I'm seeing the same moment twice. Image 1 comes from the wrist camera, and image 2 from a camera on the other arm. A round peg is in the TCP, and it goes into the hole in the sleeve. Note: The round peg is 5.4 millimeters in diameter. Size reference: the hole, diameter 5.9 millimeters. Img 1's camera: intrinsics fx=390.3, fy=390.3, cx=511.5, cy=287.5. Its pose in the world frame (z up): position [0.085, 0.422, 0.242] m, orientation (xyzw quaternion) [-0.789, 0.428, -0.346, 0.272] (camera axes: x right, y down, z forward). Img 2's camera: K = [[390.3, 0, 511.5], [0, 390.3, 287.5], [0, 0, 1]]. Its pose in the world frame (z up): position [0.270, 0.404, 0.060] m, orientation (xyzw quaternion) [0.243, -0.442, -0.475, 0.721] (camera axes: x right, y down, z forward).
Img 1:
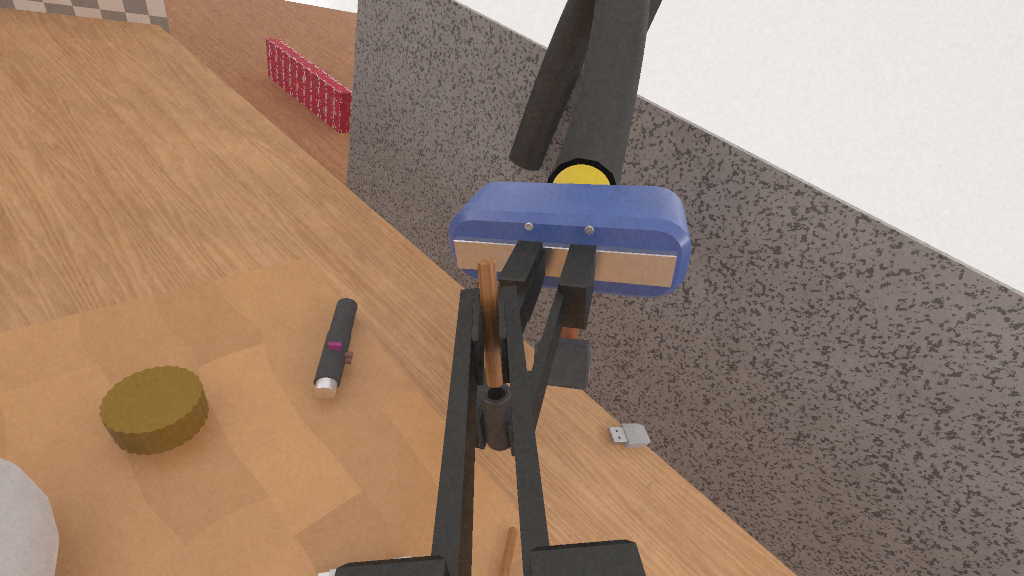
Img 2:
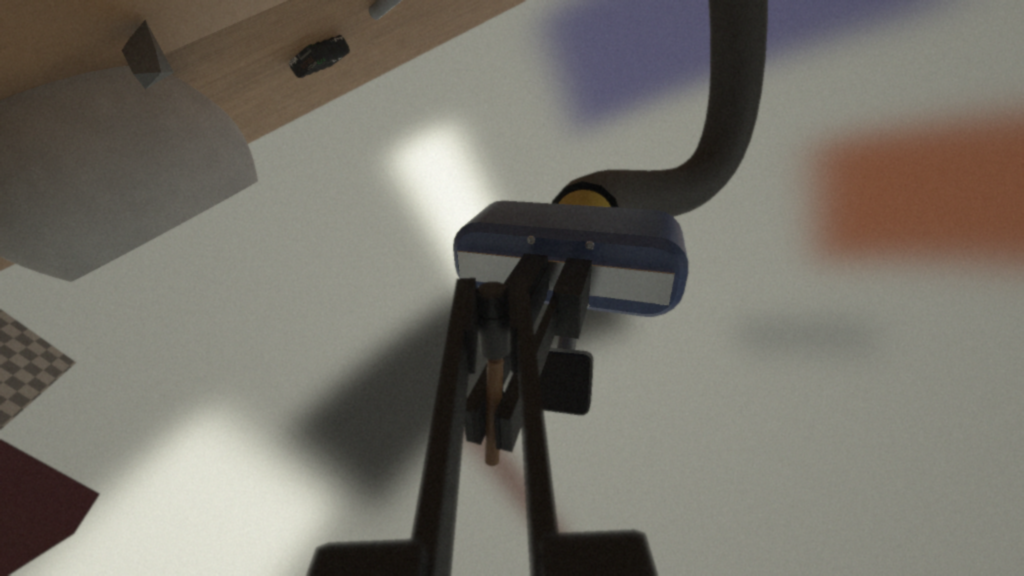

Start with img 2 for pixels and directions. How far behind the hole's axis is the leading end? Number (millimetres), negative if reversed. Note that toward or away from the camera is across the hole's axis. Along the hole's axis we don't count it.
-0.1

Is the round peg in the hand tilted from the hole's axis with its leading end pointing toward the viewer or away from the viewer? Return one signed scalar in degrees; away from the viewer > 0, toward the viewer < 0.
13

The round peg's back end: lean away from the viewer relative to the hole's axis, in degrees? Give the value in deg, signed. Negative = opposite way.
-13

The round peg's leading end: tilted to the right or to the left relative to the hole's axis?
Right

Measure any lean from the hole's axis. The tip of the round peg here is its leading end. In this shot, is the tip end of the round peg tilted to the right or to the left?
It's tilted to the right.
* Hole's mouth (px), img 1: [496, 391]
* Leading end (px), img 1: [495, 384]
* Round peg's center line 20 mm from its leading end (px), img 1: [491, 327]
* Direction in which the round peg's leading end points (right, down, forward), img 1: [0.05, 0.96, 0.29]
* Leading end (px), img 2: [495, 358]
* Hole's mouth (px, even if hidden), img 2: [495, 351]
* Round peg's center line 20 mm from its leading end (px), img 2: [493, 411]
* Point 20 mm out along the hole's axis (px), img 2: [498, 395]
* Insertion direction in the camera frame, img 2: [-0.03, -0.88, -0.48]
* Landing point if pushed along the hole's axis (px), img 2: [495, 351]
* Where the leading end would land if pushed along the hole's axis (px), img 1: [495, 391]
